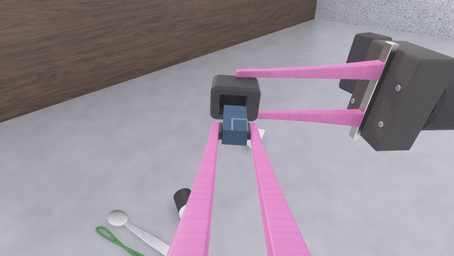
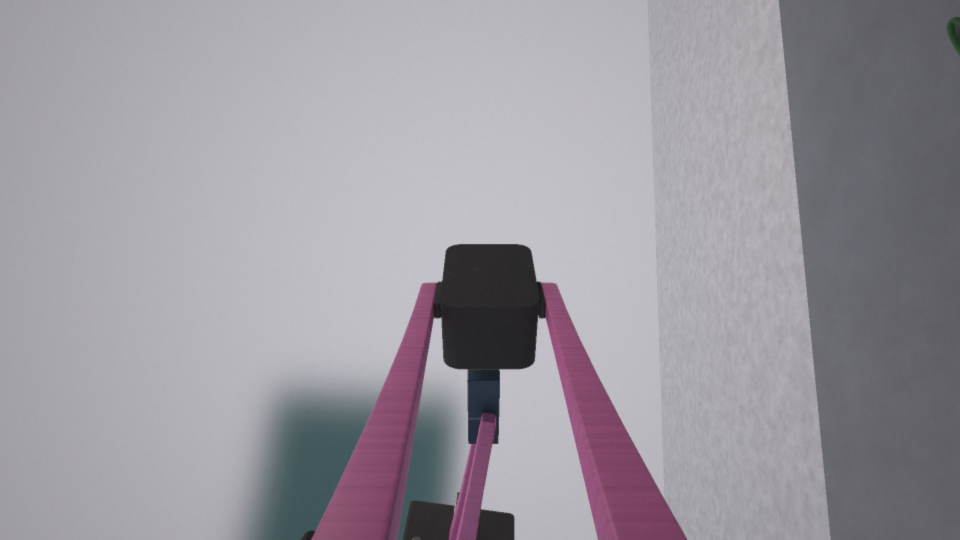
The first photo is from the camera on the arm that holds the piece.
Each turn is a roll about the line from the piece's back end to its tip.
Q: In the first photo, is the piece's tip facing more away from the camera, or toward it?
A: Away
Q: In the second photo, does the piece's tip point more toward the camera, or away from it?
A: Toward
